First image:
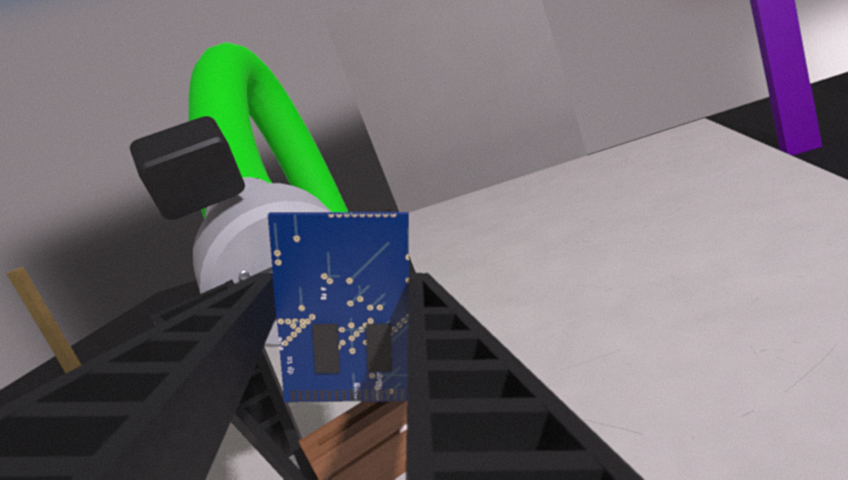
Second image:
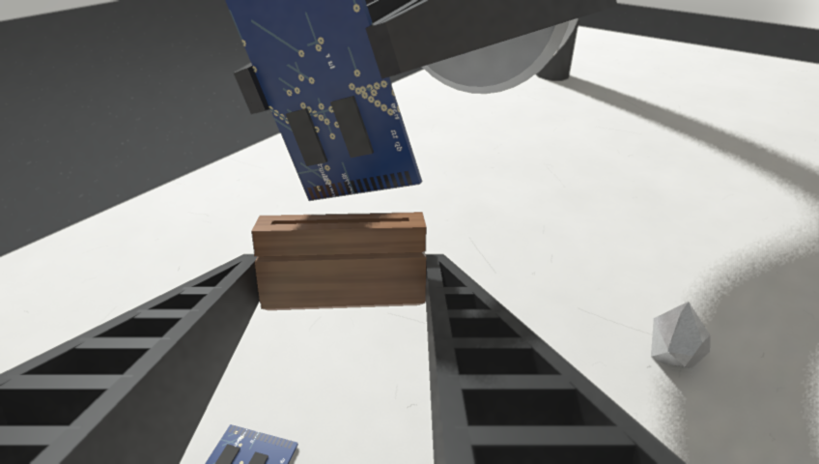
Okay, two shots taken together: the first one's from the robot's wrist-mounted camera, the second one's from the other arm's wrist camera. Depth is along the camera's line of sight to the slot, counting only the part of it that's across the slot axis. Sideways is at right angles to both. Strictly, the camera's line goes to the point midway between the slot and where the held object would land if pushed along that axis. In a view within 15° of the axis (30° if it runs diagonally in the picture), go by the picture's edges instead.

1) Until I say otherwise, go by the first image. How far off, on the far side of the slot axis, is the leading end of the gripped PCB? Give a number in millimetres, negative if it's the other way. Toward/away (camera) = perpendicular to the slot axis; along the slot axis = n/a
-1
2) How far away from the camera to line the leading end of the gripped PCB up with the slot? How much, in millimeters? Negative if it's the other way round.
+1
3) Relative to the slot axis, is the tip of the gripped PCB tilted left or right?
Left
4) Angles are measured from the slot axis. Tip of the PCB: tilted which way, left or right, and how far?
18° to the left
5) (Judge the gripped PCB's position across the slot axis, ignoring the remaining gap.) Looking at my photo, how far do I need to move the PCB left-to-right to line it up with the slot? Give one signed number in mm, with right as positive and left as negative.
+6 mm
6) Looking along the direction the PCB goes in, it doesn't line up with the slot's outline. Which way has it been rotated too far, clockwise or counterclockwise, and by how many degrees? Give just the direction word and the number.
clockwise 29
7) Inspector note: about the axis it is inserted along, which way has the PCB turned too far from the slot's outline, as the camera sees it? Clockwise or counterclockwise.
clockwise
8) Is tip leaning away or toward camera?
toward
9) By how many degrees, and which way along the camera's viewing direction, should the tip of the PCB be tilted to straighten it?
2° away from the camera
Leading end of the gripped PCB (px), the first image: (347, 400)
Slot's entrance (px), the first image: (373, 408)
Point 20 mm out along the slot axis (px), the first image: (350, 354)
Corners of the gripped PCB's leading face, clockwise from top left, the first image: (285, 399), (409, 398), (409, 401), (284, 402)
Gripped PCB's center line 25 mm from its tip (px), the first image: (343, 318)
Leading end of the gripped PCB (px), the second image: (362, 192)
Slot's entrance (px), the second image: (340, 221)
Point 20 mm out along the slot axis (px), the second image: (337, 145)
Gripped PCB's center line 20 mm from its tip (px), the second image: (334, 117)
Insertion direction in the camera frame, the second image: [-0.01, 0.92, 0.40]
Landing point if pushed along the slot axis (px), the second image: (363, 219)
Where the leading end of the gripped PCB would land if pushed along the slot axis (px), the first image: (356, 420)
